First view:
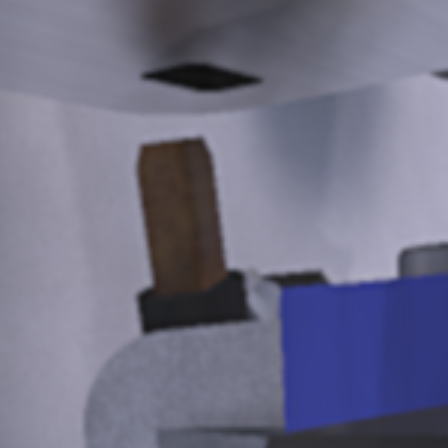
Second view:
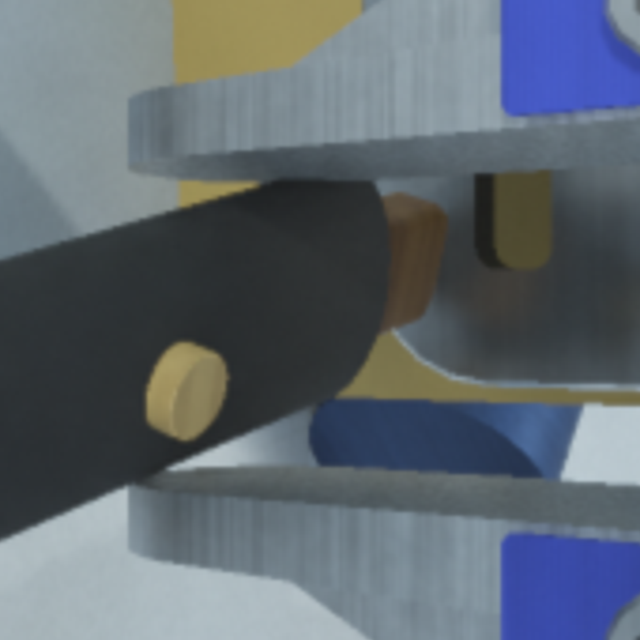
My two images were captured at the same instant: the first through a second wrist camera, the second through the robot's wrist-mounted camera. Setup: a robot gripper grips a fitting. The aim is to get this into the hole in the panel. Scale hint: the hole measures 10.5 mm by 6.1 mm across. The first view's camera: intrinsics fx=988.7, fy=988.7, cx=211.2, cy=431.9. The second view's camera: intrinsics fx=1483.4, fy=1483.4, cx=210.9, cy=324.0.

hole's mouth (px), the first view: (203, 78)
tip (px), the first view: (172, 139)
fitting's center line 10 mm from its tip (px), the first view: (188, 258)
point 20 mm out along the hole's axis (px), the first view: (221, 336)
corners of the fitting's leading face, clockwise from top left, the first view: (137, 144), (182, 138), (205, 135), (163, 141)
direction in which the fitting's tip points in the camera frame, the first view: [-0.13, -0.95, -0.28]
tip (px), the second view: (418, 252)
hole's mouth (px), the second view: (512, 198)
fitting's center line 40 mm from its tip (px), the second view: (54, 384)
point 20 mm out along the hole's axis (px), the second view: (380, 194)
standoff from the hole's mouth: 3.4 mm
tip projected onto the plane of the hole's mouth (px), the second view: (438, 251)
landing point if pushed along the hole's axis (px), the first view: (169, 99)
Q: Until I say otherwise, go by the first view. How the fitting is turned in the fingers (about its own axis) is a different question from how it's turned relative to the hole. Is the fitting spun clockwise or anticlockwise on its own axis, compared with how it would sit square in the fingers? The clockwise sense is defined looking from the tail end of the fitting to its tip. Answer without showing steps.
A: clockwise
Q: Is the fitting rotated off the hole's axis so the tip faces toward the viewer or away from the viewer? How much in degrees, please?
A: toward, 9°
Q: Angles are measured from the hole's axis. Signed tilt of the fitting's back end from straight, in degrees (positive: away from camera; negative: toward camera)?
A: +9°
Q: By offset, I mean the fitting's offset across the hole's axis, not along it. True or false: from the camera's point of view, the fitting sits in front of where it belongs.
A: False
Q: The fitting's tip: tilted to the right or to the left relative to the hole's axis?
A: left
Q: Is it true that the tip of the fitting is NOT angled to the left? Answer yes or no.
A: no
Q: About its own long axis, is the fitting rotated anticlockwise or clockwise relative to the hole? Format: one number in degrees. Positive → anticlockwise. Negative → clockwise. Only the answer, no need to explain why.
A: -19
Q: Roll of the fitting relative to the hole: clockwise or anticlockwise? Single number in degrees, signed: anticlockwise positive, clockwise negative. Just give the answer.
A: -19
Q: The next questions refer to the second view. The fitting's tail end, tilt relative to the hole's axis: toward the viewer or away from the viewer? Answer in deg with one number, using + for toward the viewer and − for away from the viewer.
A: -2
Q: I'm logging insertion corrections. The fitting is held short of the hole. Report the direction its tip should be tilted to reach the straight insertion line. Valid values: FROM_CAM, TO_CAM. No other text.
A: FROM_CAM
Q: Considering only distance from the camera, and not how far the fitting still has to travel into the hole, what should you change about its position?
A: Move it closer to the camera
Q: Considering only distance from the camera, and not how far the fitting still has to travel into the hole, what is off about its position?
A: It is too far from the camera
